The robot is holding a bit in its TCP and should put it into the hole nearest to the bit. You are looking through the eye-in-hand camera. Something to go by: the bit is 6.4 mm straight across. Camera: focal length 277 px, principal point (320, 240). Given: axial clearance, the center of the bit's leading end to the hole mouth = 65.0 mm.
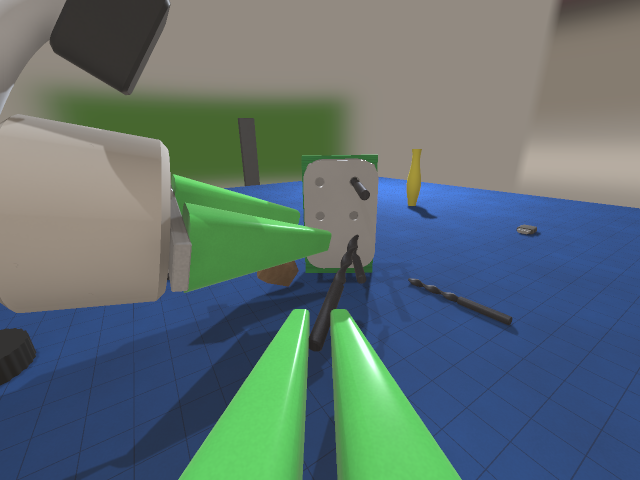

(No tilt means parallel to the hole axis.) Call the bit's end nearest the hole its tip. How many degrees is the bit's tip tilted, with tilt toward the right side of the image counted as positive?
16.4°

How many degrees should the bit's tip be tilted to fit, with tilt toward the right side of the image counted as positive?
-16.4°

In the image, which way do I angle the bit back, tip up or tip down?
Tip down
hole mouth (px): (353, 215)
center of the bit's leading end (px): (355, 238)
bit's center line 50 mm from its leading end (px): (335, 291)
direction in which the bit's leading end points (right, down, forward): [0.30, -0.51, 0.80]
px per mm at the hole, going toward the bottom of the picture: 1.2
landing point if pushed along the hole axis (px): (347, 213)
